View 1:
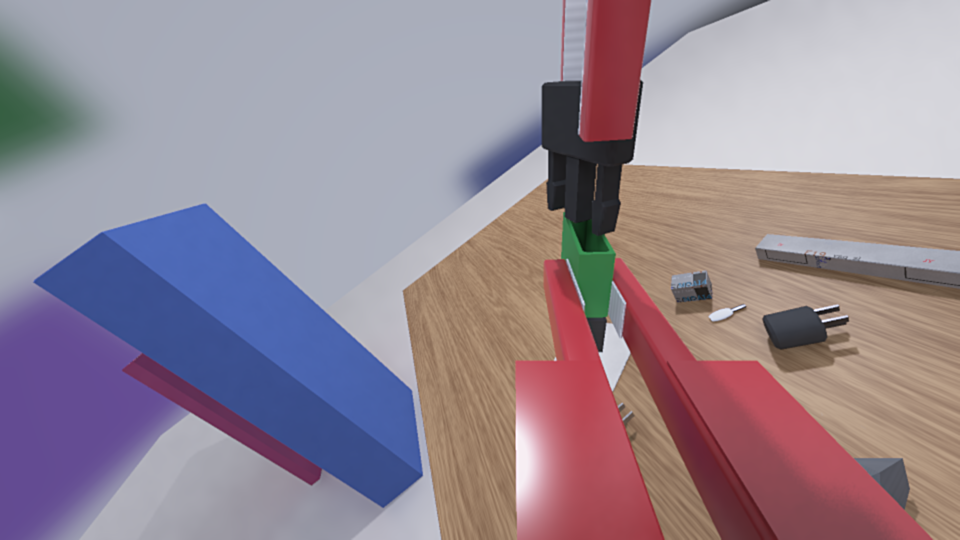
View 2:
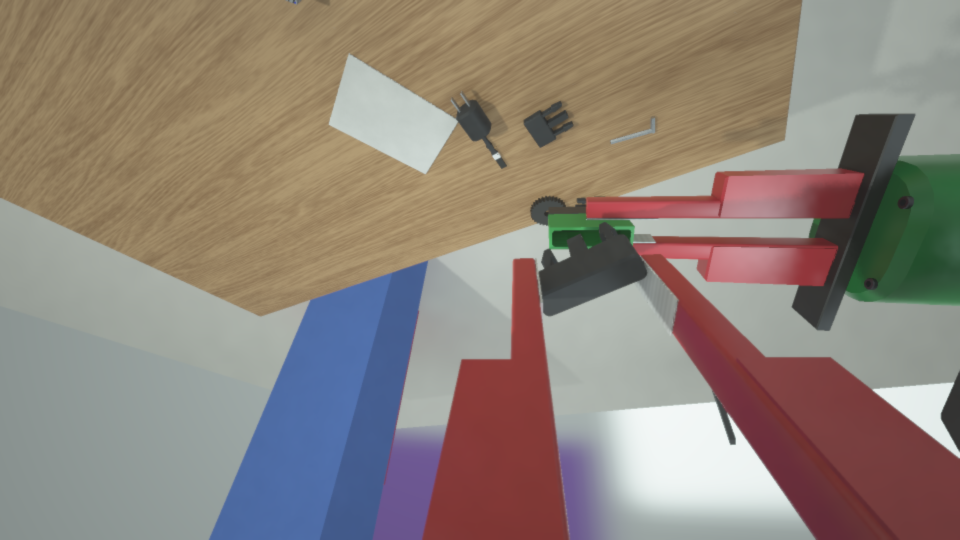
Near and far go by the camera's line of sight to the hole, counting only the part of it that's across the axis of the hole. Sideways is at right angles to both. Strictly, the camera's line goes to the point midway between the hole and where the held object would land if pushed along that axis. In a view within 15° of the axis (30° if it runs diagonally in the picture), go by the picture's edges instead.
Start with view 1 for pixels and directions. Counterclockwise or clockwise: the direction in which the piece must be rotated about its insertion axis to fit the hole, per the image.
clockwise
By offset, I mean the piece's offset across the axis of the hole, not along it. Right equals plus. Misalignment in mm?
-3.0 mm
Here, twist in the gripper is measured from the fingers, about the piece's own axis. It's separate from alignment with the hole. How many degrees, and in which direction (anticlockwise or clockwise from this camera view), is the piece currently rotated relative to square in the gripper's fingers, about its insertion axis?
27°, anticlockwise
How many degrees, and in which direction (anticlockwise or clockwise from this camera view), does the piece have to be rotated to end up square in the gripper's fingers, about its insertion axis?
27°, clockwise
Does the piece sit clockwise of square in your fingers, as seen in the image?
No
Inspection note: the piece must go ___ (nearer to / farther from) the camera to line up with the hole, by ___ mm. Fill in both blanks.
Nearer to, 6.0 mm
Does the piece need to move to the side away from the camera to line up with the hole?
No
